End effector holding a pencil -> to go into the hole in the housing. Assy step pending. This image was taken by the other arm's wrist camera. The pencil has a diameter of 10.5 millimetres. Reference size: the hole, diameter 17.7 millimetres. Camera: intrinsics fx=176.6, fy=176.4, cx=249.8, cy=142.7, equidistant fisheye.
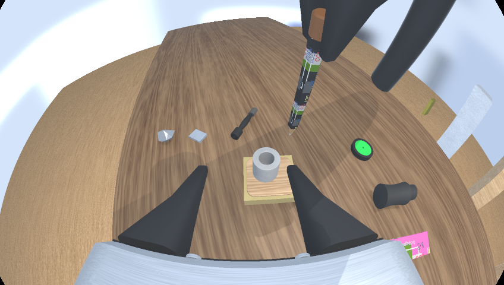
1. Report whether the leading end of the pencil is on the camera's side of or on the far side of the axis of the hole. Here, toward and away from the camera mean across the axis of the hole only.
Far side
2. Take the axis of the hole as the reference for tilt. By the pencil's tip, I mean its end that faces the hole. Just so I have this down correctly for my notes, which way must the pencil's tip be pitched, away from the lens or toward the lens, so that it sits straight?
Toward
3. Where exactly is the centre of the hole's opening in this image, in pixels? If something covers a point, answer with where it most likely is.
(266,157)
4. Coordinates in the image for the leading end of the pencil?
(289,134)
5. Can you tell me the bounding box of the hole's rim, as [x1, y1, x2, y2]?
[258, 151, 274, 164]
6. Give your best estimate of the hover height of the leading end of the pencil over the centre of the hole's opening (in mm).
24.4 mm
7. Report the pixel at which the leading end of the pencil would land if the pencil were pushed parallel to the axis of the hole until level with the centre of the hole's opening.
(286,148)
